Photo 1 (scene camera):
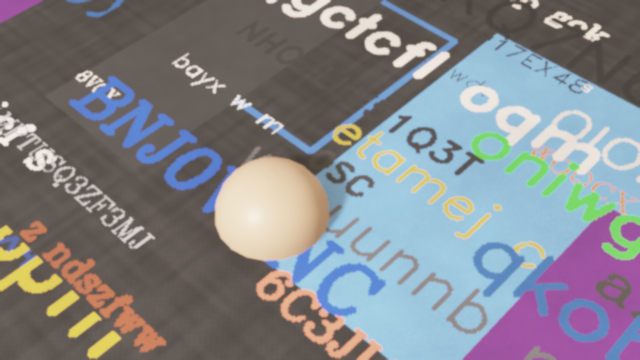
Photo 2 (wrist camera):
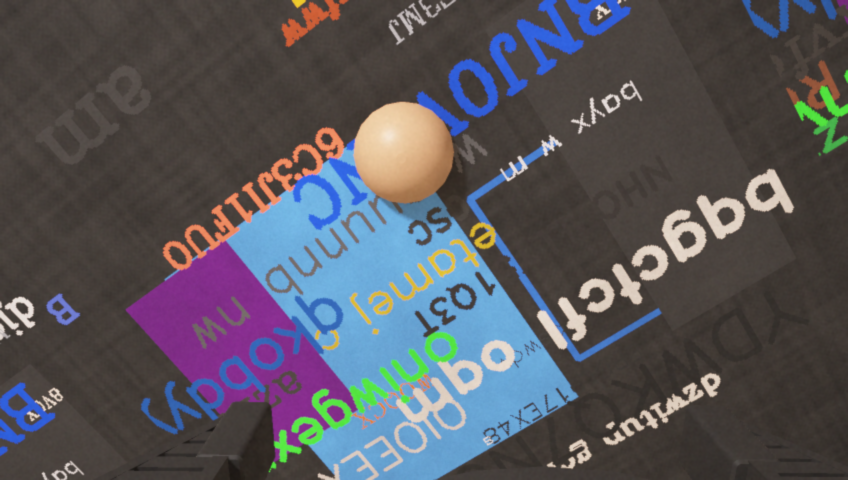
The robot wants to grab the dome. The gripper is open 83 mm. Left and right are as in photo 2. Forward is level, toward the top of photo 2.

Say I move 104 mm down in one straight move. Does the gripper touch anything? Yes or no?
No
